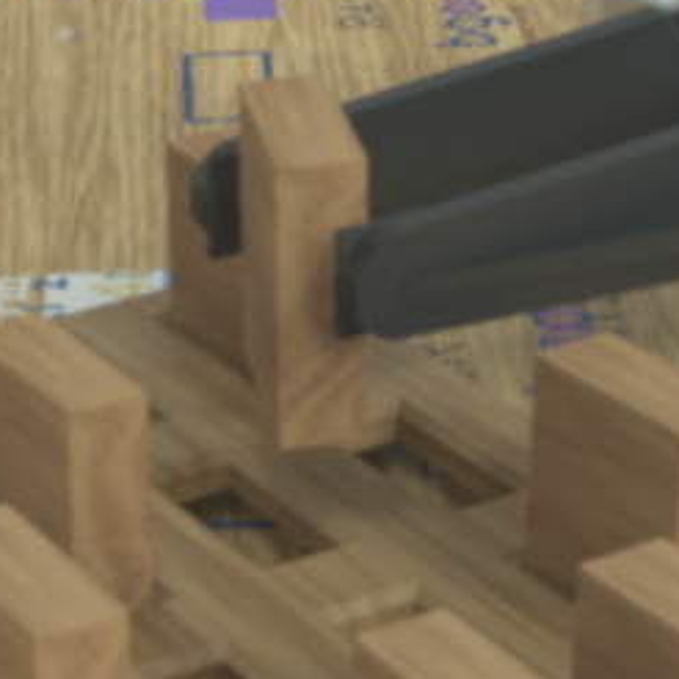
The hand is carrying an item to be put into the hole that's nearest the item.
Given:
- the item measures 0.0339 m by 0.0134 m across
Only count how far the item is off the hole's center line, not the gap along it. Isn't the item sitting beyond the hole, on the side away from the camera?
Yes
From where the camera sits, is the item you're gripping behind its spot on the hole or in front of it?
Behind
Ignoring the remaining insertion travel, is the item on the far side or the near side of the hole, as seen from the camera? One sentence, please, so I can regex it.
It is on the far side.
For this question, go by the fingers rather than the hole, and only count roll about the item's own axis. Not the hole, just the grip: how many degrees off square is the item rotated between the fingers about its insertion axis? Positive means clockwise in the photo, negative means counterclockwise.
22°
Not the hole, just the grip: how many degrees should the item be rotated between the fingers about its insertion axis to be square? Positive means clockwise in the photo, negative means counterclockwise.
-22°
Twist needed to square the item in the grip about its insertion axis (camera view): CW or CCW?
CCW
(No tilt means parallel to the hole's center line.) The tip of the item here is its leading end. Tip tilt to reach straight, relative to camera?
3° toward the camera.
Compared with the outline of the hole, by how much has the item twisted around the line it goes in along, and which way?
Clockwise, 22°.
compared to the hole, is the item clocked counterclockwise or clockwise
clockwise
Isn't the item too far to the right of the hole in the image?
Yes
